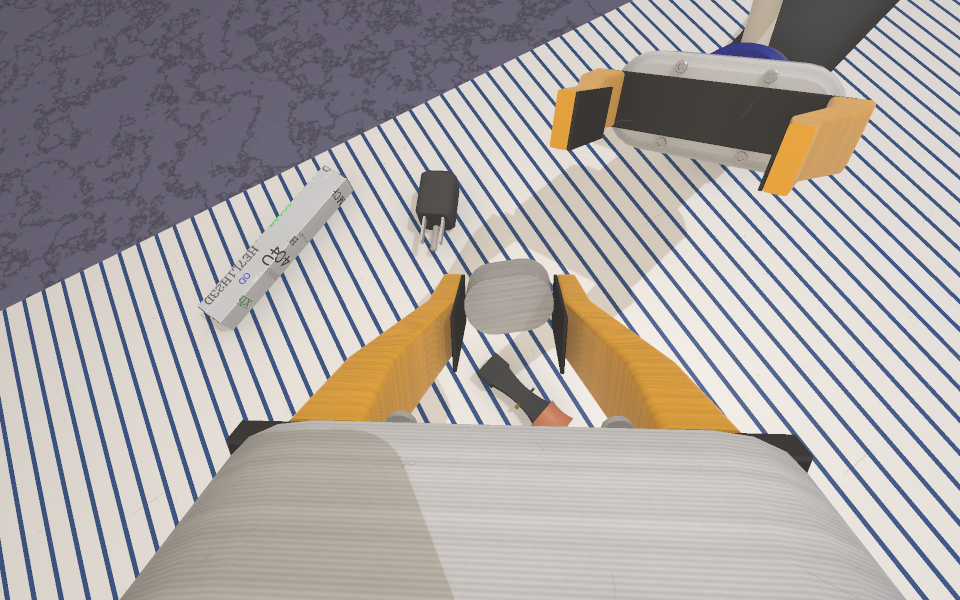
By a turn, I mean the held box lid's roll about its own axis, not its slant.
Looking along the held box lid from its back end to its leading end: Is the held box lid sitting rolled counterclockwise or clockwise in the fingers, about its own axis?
Counterclockwise

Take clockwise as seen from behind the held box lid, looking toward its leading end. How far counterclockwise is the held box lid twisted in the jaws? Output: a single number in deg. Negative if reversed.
10
